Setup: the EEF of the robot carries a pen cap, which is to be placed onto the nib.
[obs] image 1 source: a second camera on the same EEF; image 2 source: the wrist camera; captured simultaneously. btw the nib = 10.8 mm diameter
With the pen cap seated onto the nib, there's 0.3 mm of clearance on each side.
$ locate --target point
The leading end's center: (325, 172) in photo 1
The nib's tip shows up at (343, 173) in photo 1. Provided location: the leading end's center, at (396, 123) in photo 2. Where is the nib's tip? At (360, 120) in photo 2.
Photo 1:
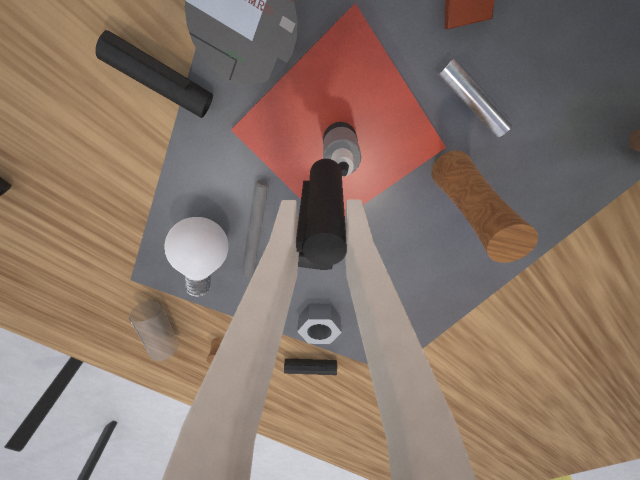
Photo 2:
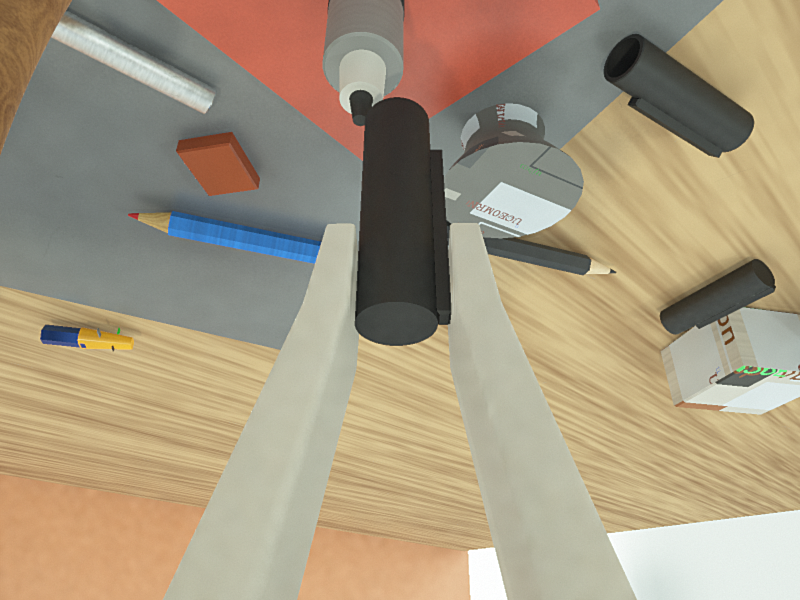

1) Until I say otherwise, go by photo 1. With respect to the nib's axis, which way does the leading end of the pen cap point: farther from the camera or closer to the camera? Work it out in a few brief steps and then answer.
Leading end at (325, 172)
50 mm back along its center line: (324, 247)
If it were straight, that would be at (326, 239)
The difference has a component of 8.1 px farther from the camera
At about 2.54 px/mm, that's 8.1 / 2.54 = 3.2 mm
Its rear end leans asin(3.2 / 50) = 4° that way, so its leading end points closer to the camera
Answer: closer
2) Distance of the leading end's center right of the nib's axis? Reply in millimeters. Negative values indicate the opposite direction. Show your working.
Leading end at (325, 172), nib at (343, 173)
Gap along the axis ≈ 0.6 mm
Pushed straight on, it lands at (325, 172)
Its miss has a component of 18.0 px left
Scale that way ≈ 2.25 px/mm
Offset = 18.0 / 2.25 = 8.0 mm
Answer: -8.0
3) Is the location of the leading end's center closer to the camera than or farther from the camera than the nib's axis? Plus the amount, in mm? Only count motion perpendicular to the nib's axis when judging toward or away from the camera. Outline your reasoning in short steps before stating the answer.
Photo 1: leading end at (325, 172), nib at (343, 173)
Photo 2: leading end at (396, 123), nib at (360, 120)
Let g be the gap along the axis, d the offset away from photo 1's camera, and s the offset to the right in photo 1
s ≈ -8.0 mm
In photo 1 it looks -1.1 mm out along the axis: 0.41 g + 0.91 d + 0.06 s = -1.1
In photo 2 it looks 0.0 mm out along the axis: 0.68 g - 0.72 d + 0.14 s = 0.0
Solving: g = 0.6 mm, d = -1.0 mm
Answer: closer, 1.0 mm
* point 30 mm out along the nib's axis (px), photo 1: (347, 206)
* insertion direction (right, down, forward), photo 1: [0.01, -0.59, 0.81]
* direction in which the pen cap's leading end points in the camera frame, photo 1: [0.02, -0.64, 0.77]
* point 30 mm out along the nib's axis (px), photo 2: (353, 231)
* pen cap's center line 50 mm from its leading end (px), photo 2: (396, 317)
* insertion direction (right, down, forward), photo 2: [0.01, -0.86, 0.51]
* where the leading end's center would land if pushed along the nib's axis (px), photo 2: (397, 121)
